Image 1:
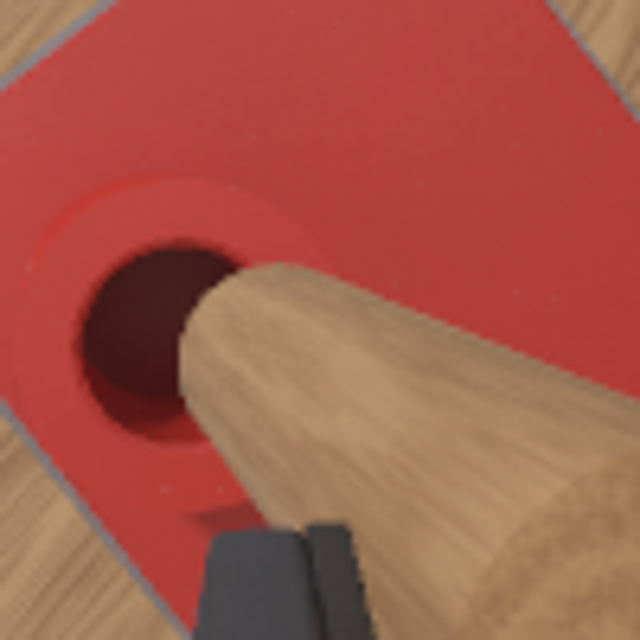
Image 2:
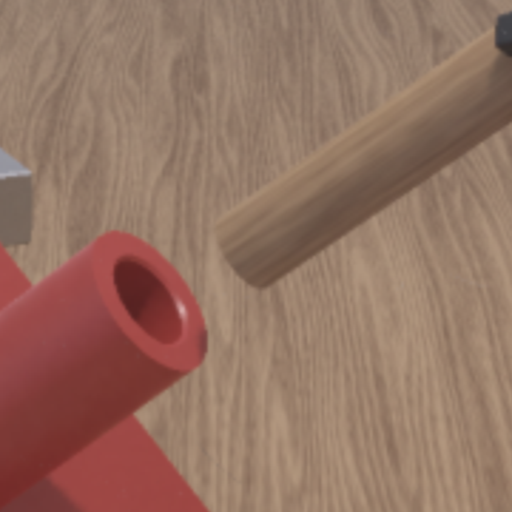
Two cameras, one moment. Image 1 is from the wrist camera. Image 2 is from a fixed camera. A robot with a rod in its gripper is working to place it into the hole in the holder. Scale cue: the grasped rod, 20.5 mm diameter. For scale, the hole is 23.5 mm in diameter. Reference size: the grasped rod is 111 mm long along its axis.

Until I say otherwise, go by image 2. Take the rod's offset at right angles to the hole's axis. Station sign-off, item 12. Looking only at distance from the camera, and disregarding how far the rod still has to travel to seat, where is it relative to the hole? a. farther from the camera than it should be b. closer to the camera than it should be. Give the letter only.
a

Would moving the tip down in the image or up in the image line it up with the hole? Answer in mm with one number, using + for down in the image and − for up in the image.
-3.9

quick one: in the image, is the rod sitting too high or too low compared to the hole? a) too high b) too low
b

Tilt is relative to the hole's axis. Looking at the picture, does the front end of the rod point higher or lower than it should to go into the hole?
higher

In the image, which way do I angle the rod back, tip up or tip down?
Tip down
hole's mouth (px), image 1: (182, 347)
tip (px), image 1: (277, 362)
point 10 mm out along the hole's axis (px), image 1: (188, 356)
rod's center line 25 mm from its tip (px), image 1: (320, 396)
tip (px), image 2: (243, 252)
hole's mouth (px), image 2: (151, 299)
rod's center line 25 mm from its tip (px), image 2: (323, 197)
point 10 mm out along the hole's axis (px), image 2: (181, 277)
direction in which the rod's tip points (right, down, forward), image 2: [-0.79, 0.55, 0.27]
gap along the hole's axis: 23.5 mm
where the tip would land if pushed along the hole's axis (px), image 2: (172, 304)
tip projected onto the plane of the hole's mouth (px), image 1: (252, 340)
